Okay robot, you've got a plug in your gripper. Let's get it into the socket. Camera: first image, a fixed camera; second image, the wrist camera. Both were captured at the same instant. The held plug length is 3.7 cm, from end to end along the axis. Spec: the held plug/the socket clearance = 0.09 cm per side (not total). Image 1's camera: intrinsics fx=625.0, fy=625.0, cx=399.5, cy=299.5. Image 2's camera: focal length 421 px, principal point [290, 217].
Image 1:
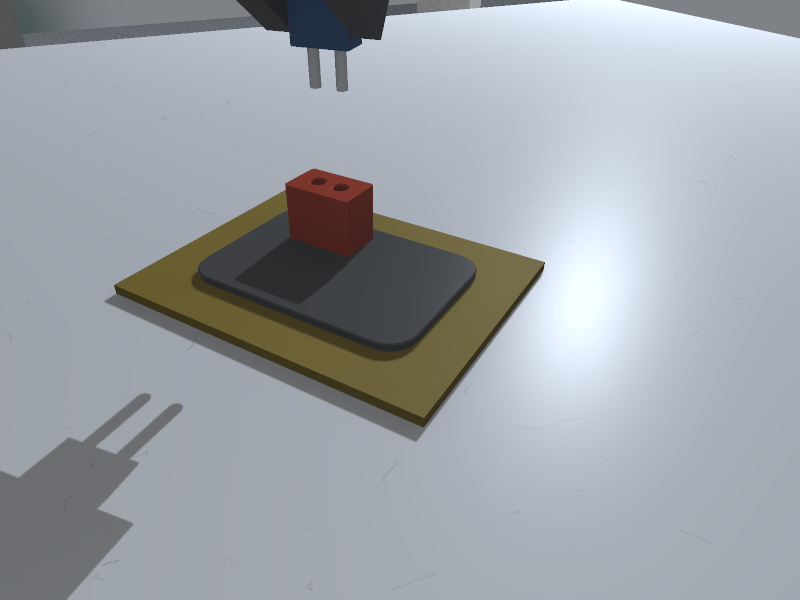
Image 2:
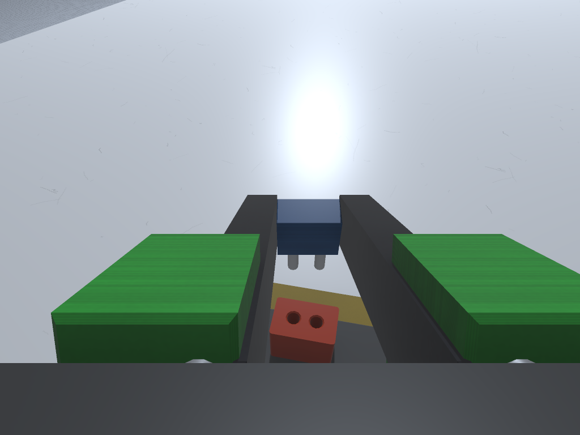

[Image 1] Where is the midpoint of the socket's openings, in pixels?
[329, 184]
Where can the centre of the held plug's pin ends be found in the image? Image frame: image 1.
[328, 88]
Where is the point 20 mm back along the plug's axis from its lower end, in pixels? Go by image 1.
[325, 37]
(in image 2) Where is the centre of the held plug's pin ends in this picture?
[306, 265]
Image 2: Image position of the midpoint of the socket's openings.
[304, 319]
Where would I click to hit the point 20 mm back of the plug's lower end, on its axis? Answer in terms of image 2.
[307, 238]
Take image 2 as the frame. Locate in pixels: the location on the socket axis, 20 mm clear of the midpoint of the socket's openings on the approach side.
[306, 299]
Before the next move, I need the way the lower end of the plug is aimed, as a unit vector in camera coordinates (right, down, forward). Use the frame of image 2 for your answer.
[0.00, 0.66, 0.75]
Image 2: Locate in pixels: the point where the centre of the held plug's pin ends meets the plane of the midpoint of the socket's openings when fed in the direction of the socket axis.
[303, 310]
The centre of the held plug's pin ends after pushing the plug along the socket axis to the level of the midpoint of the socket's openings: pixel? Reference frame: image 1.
[332, 179]
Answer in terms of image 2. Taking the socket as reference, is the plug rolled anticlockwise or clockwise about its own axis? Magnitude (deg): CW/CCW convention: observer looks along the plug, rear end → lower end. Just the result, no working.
anticlockwise, 11°
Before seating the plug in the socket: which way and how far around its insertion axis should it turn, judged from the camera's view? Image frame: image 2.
clockwise 11°
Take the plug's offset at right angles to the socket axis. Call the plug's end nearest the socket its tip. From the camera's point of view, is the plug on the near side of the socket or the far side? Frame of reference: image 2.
The far side.
